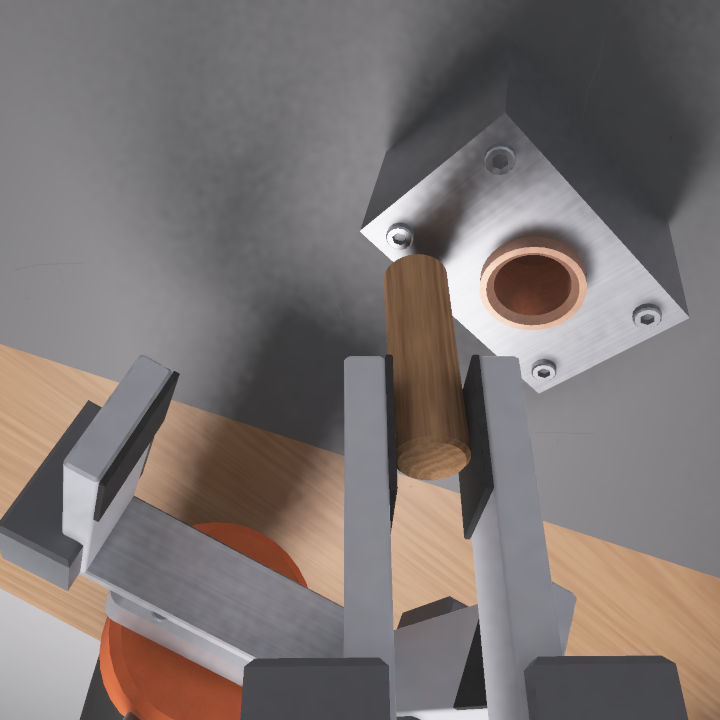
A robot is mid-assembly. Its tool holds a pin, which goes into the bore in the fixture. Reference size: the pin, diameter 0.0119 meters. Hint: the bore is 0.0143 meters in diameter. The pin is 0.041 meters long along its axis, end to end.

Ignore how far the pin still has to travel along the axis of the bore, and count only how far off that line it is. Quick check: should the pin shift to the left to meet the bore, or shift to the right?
It should shift to the right.

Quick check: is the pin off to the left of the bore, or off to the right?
It's off to the left.

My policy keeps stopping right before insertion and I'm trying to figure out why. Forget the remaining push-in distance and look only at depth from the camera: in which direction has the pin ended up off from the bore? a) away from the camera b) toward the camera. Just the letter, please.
b

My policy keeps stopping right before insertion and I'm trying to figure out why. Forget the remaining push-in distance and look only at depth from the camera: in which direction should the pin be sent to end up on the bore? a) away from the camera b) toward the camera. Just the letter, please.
a

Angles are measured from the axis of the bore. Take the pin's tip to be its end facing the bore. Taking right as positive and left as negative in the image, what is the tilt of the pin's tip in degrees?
-11°

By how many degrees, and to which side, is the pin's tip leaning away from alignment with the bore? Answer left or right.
11 degrees, left

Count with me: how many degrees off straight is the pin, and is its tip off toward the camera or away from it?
5 degrees, toward the camera.
